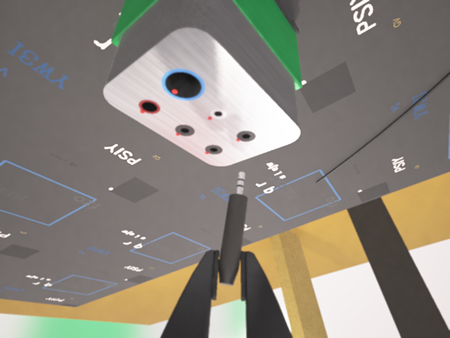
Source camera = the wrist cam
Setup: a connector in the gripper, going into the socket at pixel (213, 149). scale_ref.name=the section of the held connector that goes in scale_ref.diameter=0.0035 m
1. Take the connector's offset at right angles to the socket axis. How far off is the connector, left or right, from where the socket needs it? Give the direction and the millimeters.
15 mm right
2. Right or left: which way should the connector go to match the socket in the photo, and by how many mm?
Left, 15 mm
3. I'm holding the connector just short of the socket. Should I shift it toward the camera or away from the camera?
I should shift it toward the camera.
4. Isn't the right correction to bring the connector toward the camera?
Yes
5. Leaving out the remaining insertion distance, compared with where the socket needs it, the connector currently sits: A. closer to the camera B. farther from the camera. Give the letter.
B
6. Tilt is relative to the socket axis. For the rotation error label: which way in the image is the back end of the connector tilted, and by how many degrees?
Left, 6°
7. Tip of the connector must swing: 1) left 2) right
1
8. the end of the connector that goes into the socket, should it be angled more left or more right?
left
